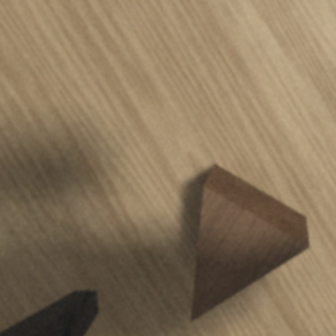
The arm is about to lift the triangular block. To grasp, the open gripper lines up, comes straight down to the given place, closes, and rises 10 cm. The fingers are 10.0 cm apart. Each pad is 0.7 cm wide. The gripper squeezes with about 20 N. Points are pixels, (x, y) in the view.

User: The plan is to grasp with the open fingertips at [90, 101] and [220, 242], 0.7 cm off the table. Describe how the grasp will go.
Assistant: A finger hits the triangular block on the way in.
